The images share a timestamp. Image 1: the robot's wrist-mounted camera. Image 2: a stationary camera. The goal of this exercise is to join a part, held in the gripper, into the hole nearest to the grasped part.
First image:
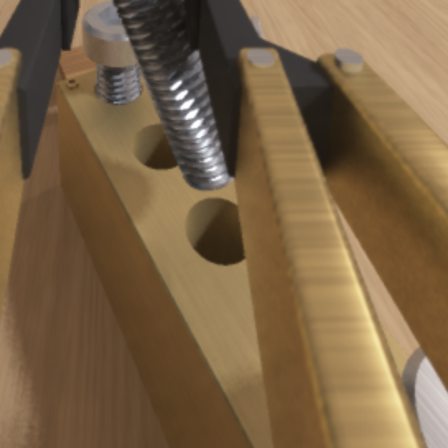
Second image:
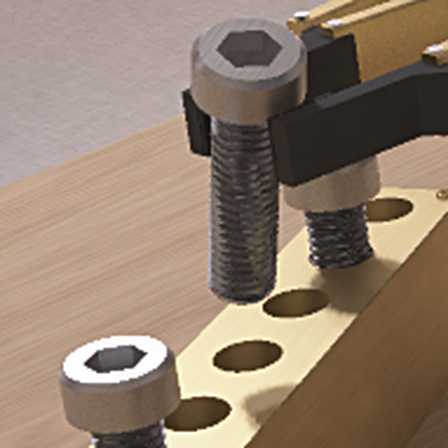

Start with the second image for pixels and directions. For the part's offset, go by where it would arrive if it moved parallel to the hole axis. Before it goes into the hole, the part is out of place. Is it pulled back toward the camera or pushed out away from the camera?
Pulled back

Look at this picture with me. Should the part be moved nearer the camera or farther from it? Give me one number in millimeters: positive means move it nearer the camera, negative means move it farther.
-2.6 mm

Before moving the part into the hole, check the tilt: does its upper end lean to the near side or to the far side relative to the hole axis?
near side

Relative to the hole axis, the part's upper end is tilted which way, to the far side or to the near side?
near side

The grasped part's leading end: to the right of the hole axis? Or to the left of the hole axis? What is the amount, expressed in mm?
right, 1.6 mm

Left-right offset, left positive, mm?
-1.6 mm

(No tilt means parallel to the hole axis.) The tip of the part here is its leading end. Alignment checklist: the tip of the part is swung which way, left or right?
left

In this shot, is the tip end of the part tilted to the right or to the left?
It's tilted to the left.

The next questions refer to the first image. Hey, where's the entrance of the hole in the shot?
x=219, y=229

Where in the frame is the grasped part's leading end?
x=213, y=163

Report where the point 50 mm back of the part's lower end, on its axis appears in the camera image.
x=155, y=15

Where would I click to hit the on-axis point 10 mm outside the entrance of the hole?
x=221, y=203

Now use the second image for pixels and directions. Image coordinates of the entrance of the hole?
x=247, y=356

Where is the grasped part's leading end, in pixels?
x=241, y=283

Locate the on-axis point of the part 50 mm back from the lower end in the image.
x=246, y=152

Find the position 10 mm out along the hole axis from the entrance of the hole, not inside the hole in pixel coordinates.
x=242, y=325

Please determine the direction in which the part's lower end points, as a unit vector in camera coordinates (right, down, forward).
[-0.05, 0.77, 0.63]

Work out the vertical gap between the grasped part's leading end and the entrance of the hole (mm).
24.5 mm

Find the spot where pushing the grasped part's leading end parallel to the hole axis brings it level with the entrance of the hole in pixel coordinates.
x=253, y=359

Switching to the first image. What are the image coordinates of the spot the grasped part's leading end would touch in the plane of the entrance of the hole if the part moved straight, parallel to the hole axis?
x=209, y=228
